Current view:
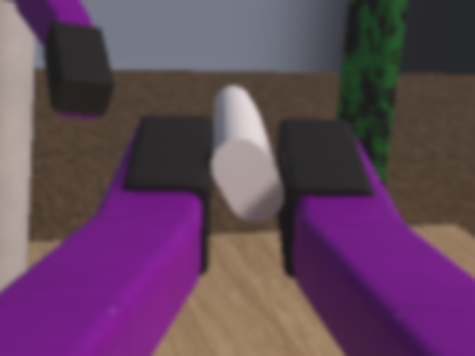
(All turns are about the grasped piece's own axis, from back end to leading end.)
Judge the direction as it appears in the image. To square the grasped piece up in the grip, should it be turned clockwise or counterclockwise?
Clockwise
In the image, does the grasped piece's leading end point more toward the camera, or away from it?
Away
